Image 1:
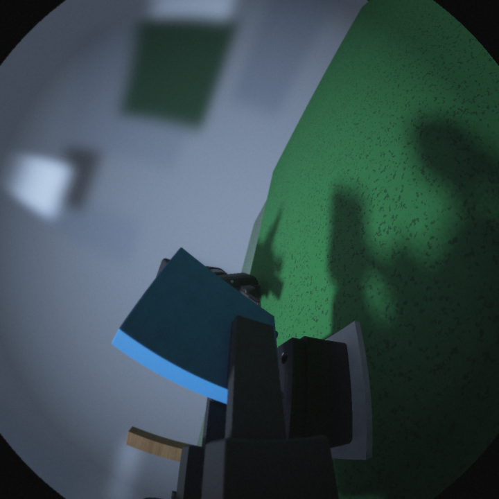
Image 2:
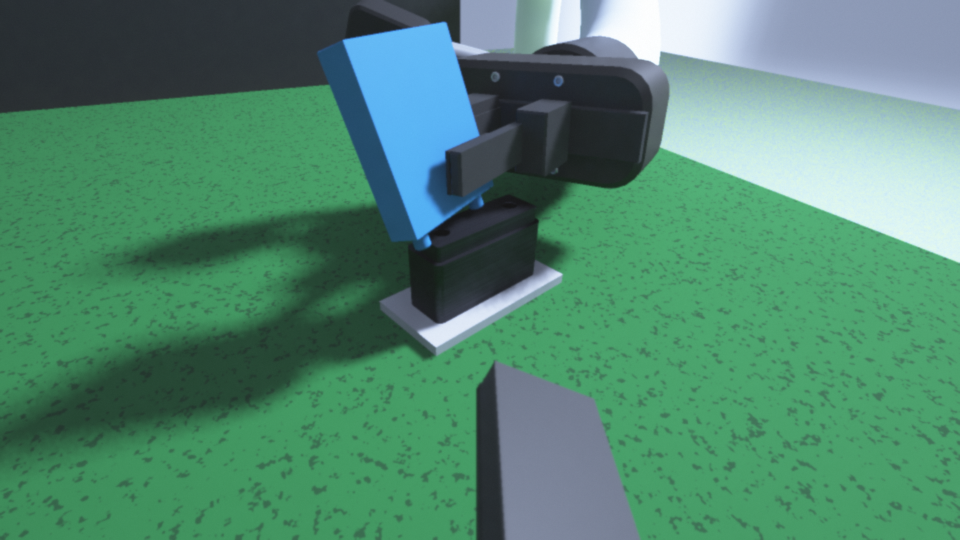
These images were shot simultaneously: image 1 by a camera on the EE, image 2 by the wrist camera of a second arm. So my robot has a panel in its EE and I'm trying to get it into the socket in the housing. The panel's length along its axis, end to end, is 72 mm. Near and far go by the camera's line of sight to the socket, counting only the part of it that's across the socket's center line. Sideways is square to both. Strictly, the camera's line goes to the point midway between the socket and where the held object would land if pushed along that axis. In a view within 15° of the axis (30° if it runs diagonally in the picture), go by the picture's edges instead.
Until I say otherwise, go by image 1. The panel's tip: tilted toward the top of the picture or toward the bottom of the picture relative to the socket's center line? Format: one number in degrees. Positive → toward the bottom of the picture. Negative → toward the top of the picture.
11

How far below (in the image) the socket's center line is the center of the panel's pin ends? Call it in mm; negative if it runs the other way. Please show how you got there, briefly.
Tip at (277, 364), socket at (282, 393)
Gap along the axis ≈ 2.7 mm
Pushed straight in, it lands at (281, 364)
Its miss has a component of 28.4 px toward the top of the picture
Scale that way ≈ 1.88 px/mm
Offset = 28.4 / 1.88 = 15.1 mm
Final answer: -15.1

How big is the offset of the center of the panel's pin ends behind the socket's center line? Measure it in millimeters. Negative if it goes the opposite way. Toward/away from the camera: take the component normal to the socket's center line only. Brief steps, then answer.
Image 1: tip at (277, 364), socket at (282, 393)
Image 2: tip at (452, 225), socket at (477, 218)
Let g be the gap along the axis, d the offset away from image 1's camera, and s the offset downward in image 1
s ≈ -15.1 mm
In image 1 it looks 4.5 mm out along the axis: 0.88 g + 0.47 d + 0.04 s = 4.5
In image 2 it looks -3.4 mm out along the axis: 0.89 g - 0.39 d + 0.23 s = -3.4
Solving: g = 2.7 mm, d = 5.9 mm
Final answer: 5.9

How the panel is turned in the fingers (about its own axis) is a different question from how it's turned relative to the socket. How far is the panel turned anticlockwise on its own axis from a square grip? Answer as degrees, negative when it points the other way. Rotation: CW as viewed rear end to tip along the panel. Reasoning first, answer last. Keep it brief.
Across its tip, its midline runs from (274, 332) to (280, 403)
Square in the fingers, that would run from (274, 332) to (279, 403)
So it's rolled about 0°
Final answer: 0

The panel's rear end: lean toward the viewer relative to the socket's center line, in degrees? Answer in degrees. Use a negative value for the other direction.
18

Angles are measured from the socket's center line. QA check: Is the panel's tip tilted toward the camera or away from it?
The tip is tilted 18° away from the camera.

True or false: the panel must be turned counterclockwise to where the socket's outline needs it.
False
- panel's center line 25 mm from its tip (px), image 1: (240, 345)
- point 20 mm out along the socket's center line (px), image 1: (242, 388)
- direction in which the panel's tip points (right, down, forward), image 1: [0.74, 0.62, 0.26]
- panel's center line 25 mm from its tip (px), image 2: (431, 166)
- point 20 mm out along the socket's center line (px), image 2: (478, 173)
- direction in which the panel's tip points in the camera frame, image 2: [0.29, 0.88, 0.38]
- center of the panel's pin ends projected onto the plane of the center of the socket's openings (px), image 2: (452, 231)
